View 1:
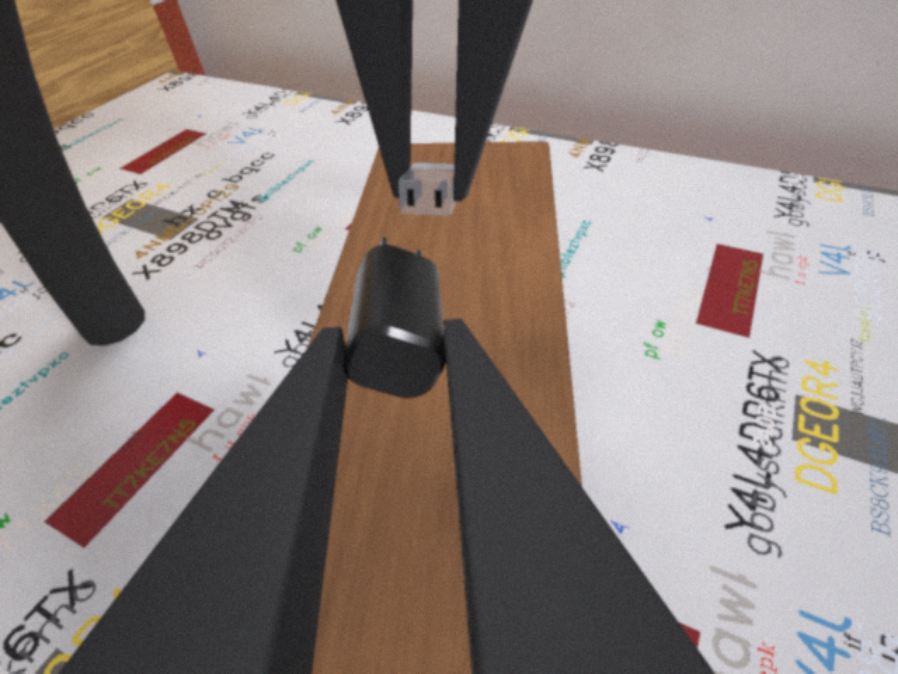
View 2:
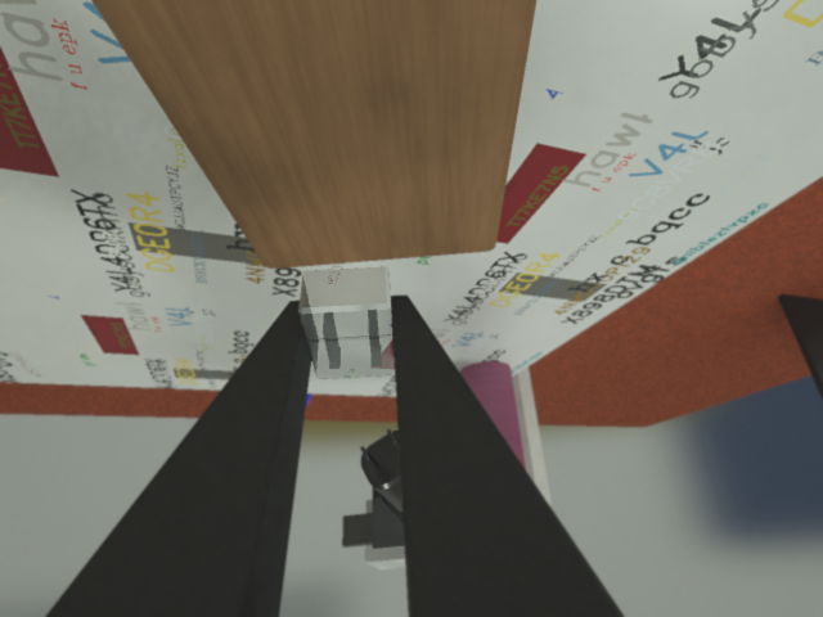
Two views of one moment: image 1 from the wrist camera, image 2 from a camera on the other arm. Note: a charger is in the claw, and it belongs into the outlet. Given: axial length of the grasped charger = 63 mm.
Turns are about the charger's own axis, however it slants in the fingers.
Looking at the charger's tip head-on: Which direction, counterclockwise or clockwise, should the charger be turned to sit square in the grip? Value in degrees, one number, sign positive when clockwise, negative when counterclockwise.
+26.9
